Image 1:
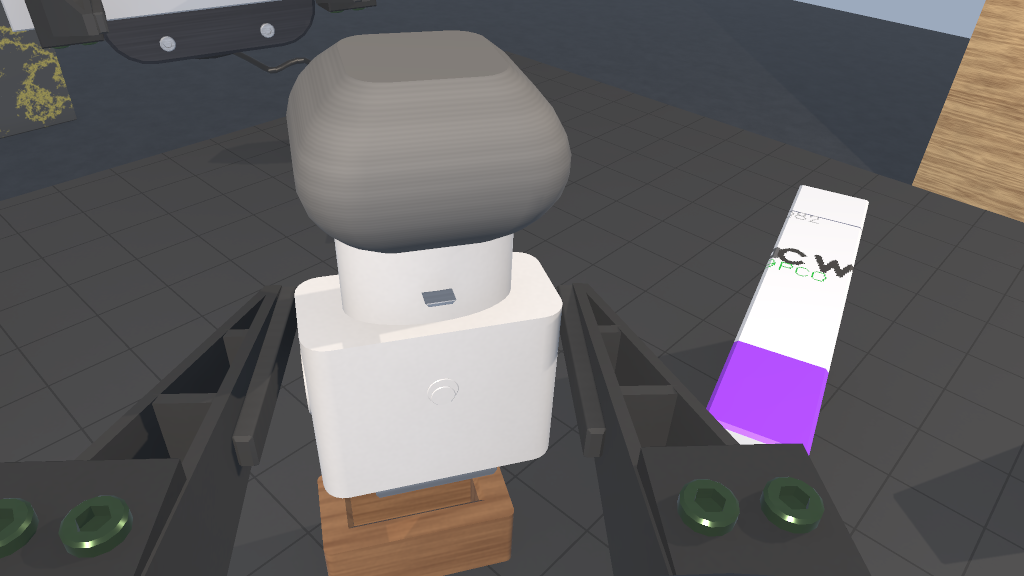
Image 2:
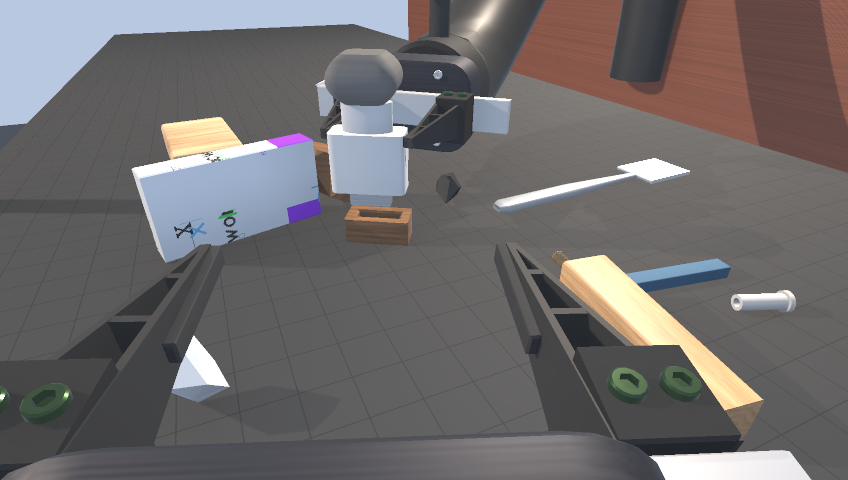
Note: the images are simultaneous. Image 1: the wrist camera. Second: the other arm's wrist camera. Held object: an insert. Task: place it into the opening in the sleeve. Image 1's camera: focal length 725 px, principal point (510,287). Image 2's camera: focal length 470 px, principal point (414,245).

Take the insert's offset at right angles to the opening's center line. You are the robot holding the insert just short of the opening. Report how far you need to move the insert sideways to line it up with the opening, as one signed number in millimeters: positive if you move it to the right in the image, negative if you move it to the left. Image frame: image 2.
+4 mm
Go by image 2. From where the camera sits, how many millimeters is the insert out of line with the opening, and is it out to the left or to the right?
4 mm, to the left
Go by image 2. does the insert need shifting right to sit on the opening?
yes
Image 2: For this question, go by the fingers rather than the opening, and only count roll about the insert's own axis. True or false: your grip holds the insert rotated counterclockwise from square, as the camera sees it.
True
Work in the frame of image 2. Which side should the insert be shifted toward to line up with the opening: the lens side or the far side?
the lens side
